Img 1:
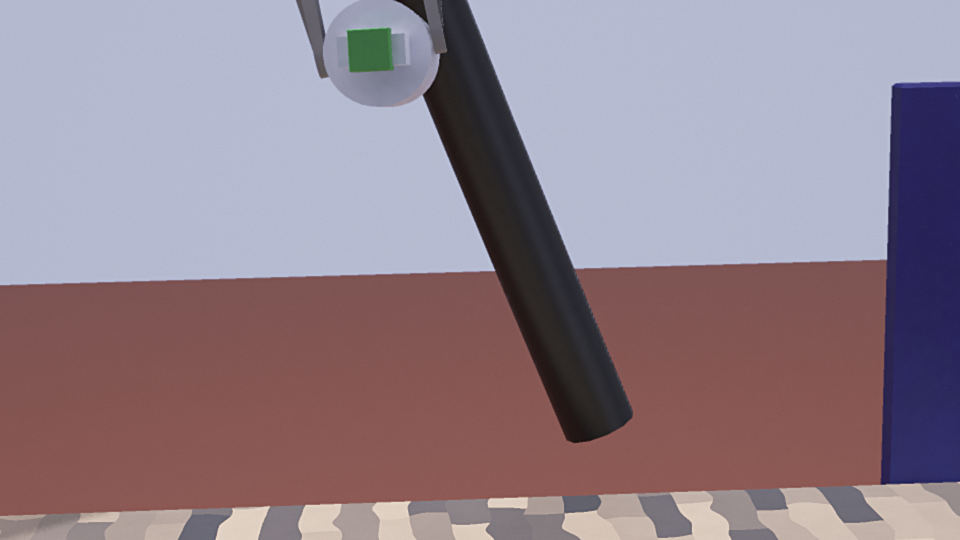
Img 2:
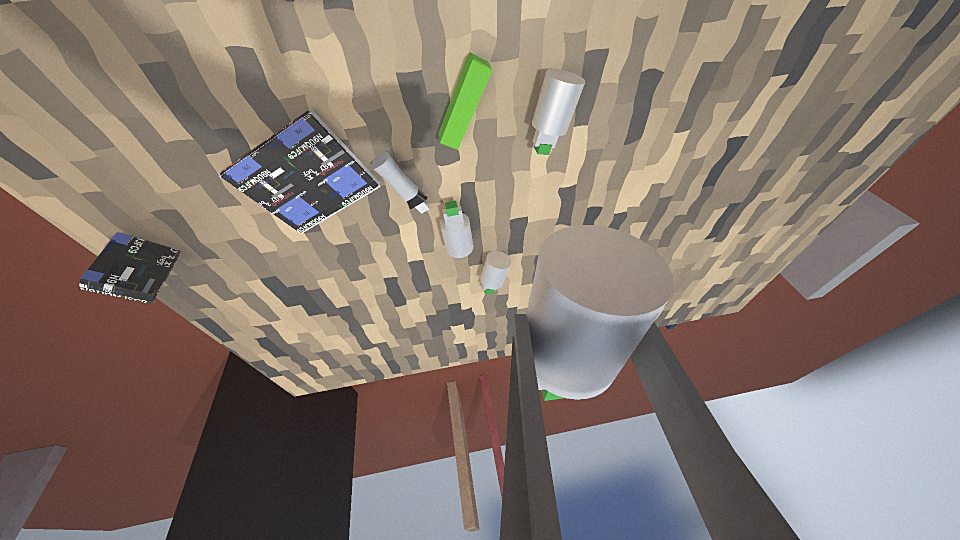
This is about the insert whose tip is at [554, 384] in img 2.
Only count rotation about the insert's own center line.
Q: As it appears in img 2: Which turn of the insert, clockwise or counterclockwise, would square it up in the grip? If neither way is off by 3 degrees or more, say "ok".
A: Clockwise
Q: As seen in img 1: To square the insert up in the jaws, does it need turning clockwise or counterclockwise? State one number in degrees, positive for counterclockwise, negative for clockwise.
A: 9
